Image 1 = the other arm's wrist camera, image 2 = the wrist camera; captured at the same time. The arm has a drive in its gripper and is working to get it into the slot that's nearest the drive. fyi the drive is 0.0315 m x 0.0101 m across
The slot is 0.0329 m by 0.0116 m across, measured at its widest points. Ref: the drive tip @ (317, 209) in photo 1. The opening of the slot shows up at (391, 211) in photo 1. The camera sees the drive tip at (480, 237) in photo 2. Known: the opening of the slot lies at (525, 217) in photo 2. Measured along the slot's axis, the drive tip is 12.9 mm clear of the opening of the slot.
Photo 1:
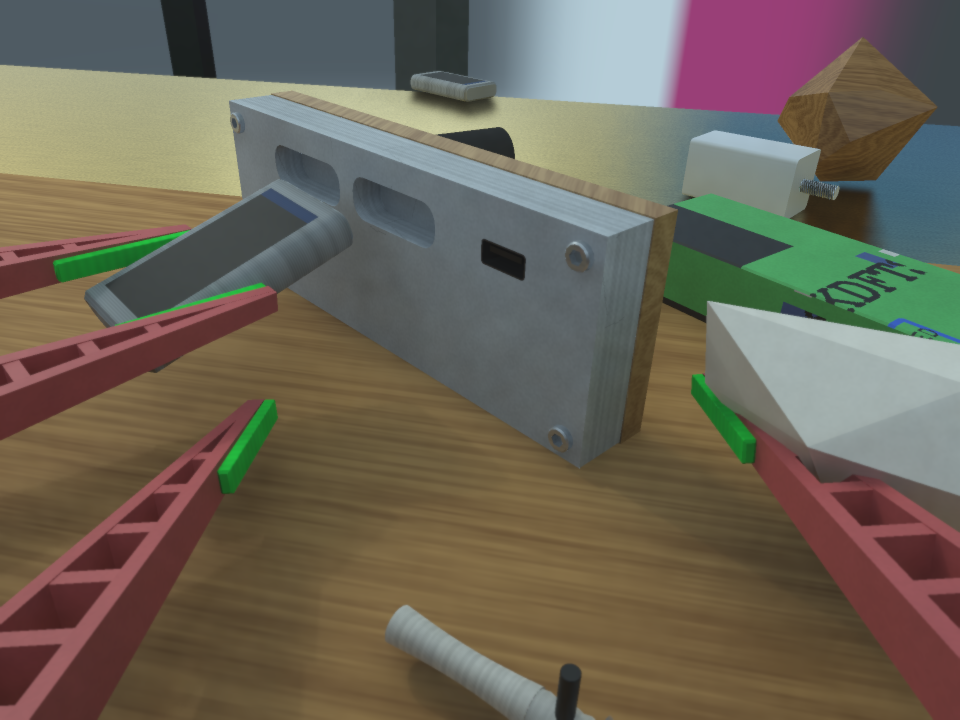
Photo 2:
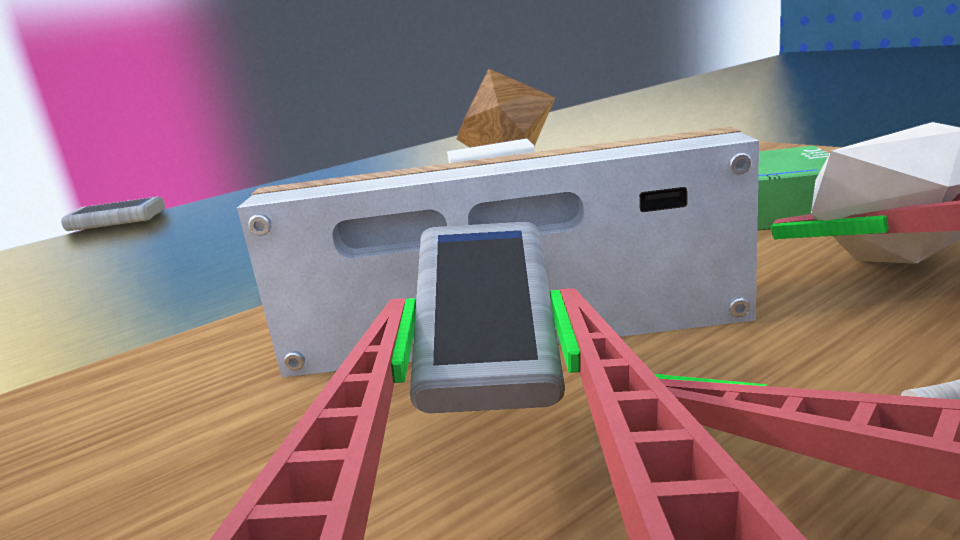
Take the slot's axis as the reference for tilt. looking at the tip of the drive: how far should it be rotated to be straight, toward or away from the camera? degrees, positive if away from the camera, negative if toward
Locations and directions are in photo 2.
+18°

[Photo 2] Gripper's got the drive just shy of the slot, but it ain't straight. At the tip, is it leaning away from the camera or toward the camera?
Toward

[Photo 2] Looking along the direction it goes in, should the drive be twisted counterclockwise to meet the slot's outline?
Yes.

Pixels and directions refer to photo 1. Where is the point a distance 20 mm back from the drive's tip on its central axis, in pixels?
(249, 250)

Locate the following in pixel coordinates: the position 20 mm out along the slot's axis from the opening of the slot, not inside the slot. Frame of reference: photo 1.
(322, 230)

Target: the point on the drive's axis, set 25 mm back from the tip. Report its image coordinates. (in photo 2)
(483, 299)

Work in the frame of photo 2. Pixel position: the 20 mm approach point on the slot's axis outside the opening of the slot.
(532, 238)

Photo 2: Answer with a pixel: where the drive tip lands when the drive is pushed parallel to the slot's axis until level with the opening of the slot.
(479, 223)

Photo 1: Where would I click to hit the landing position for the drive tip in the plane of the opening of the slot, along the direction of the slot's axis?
(360, 198)
